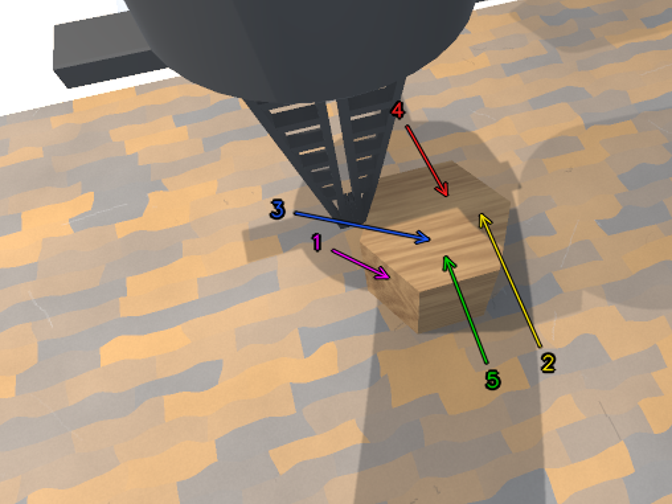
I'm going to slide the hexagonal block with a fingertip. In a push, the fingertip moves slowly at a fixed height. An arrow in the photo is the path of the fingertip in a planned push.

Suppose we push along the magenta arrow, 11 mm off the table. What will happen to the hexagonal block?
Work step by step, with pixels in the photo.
The push goes from (333, 250) to (387, 277).
In the photo, it goes mostly right.
The center of mass is at (434, 249). Projected to the push's height, it's at (433, 259).
The push's line passes below the center of mass.
Pushing right, below the center of mass, turns it counterclockwise.
Answer: It slides, and turns counterclockwise by about 20° (seen from above).
